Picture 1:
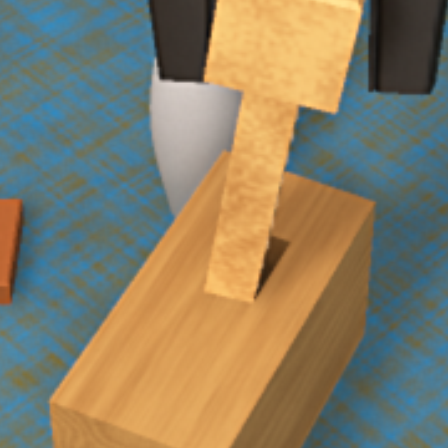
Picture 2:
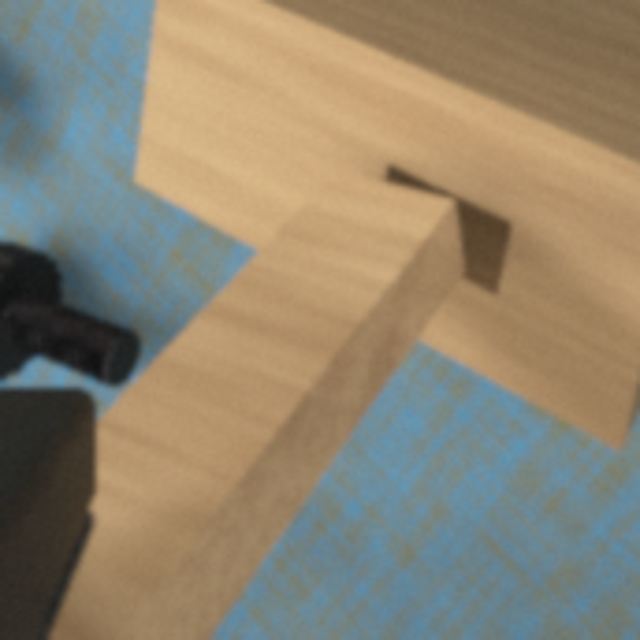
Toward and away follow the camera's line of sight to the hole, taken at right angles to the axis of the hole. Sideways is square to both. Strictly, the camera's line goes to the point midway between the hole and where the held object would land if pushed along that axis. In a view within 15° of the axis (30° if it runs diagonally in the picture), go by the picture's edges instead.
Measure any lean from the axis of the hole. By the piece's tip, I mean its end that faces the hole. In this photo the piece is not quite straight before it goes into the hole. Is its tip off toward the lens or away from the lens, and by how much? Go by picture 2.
Toward the lens, 7°

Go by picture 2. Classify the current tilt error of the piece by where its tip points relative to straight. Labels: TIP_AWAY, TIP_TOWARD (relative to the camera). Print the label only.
TIP_TOWARD

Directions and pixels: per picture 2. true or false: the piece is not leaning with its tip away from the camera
true

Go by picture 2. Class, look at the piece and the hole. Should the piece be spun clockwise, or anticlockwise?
clockwise

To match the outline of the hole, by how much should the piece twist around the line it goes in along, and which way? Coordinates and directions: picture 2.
Clockwise, 14°.

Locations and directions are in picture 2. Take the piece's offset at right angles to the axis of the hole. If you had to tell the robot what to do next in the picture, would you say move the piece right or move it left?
I'd say move it right.
